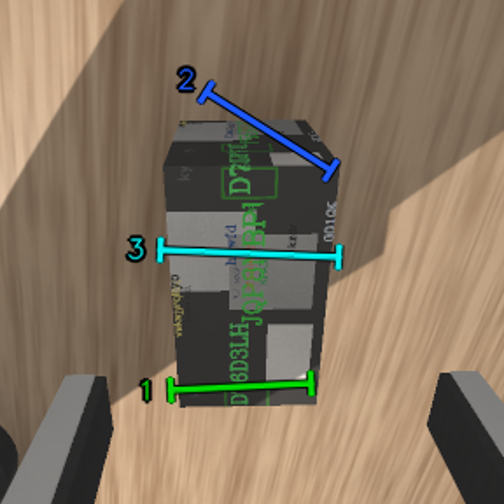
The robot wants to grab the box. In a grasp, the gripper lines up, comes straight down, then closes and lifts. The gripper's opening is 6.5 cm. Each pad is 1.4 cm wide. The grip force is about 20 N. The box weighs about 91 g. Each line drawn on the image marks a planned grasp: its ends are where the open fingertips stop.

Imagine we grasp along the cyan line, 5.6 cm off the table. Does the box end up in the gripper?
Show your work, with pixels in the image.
Open fingertips: (160, 250) and (338, 257)
Way in: clear.
The fingers overlap it by 1.0 cm from their tips.
Width at the pads: 5.5 cm
Once gripped, the pads press on it head-on.
Weight: about 91 g
Center of mass: (245, 257), 1.4 cm horizontally from the middle of where it's gripped
The pads can hold that.
Answer: Yes
